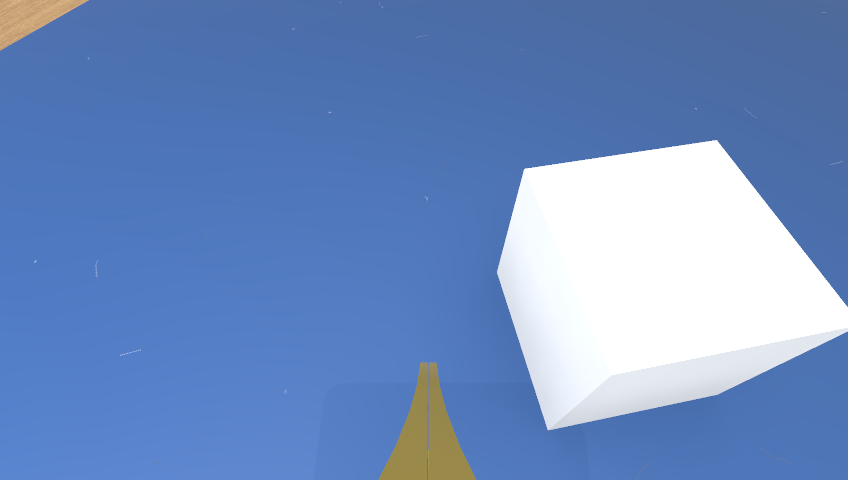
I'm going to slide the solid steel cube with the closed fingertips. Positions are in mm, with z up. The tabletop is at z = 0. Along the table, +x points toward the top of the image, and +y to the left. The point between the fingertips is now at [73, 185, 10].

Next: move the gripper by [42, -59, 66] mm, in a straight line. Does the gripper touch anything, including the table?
Yes.

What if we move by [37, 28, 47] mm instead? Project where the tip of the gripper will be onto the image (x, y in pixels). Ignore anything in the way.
[323, 180]
